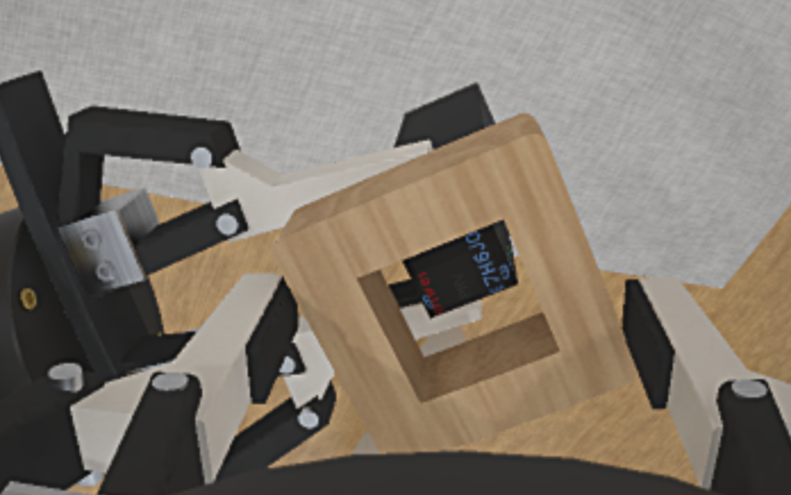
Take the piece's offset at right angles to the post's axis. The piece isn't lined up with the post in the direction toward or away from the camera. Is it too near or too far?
Too far
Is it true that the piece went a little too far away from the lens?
Yes
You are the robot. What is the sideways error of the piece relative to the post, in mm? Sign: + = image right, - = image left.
+1 mm
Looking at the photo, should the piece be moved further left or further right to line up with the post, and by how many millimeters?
Further left, 1 mm
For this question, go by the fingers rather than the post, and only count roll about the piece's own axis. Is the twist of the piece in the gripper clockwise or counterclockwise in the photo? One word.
counterclockwise
